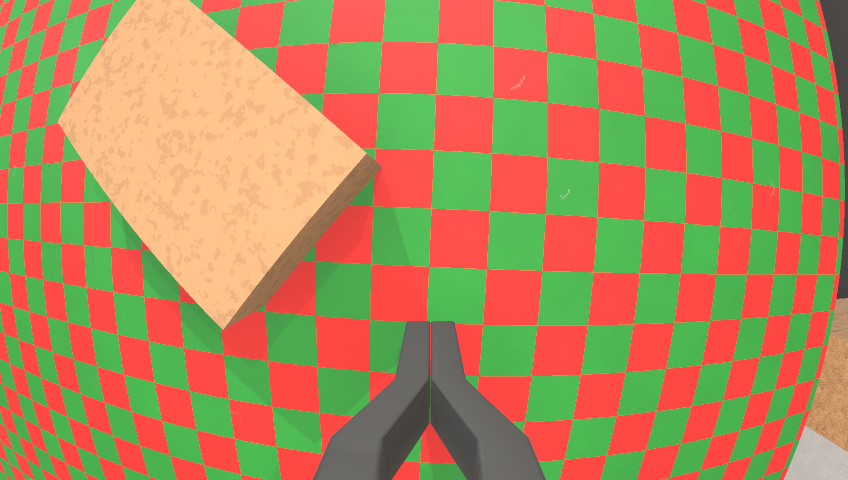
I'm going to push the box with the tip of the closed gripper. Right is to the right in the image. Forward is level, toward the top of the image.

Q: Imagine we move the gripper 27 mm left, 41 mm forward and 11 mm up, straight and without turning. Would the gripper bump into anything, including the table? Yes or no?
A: Yes
